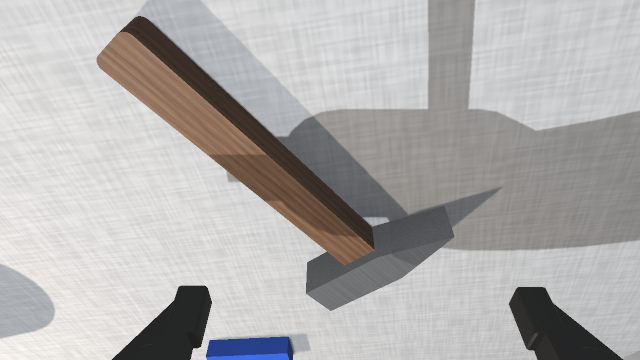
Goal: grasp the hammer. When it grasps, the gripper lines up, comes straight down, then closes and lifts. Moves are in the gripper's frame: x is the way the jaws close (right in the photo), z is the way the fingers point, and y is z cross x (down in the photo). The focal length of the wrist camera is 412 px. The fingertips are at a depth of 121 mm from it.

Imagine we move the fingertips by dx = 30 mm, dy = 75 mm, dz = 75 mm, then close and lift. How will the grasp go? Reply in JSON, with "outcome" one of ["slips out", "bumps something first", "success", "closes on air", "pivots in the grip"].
{"outcome": "success"}
